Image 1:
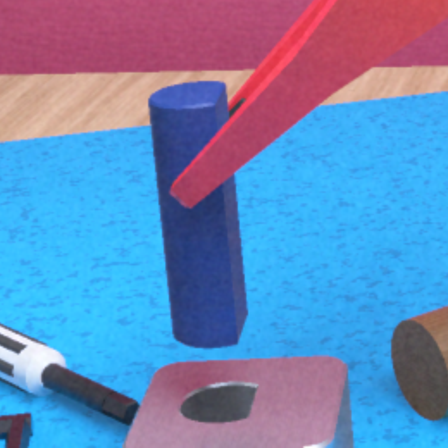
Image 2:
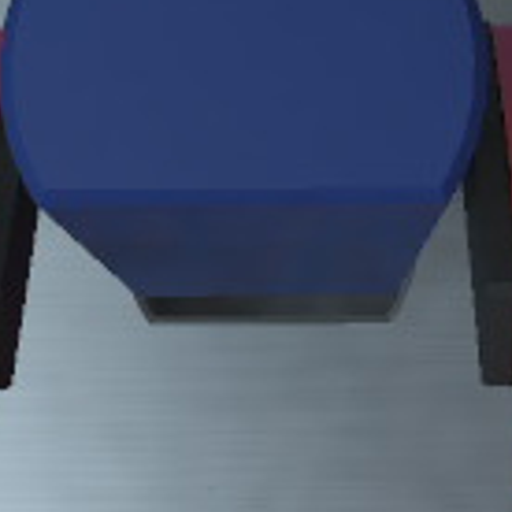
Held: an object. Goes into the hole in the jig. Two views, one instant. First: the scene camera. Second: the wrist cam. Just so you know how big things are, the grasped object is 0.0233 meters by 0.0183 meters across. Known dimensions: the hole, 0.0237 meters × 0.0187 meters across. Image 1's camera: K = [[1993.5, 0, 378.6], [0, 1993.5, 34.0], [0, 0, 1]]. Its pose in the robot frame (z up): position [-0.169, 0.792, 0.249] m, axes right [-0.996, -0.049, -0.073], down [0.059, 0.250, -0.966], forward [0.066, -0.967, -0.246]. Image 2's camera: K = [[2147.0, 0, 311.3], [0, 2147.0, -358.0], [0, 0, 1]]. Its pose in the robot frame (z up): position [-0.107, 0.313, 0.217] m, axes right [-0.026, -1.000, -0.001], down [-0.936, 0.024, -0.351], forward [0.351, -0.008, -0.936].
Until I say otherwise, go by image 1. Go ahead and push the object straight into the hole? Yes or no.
Yes. It's lined up and straight, so guide it straight in.
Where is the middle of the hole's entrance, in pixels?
(225, 401)
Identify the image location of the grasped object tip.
(218, 331)
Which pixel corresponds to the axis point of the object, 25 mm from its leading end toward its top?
(208, 240)
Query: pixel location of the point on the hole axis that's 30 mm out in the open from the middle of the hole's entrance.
(214, 294)
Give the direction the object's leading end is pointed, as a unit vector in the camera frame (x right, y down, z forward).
[0.07, 0.97, 0.24]
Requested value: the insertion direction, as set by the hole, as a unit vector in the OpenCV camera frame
[0.07, 0.97, 0.25]
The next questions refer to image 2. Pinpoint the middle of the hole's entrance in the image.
(270, 230)
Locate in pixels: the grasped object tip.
(266, 204)
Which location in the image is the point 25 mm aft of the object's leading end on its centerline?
(259, 162)
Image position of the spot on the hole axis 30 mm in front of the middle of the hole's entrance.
(262, 190)
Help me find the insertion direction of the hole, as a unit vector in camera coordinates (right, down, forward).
[0.00, 0.35, 0.94]
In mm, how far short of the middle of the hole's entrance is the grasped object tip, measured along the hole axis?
19.7 mm
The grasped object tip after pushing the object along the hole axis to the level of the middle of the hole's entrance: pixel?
(271, 229)
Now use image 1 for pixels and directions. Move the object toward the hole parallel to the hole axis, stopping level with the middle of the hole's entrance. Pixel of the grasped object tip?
(225, 401)
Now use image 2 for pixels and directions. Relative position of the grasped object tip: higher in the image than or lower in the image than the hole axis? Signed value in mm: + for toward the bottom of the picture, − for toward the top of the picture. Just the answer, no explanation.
-0.1
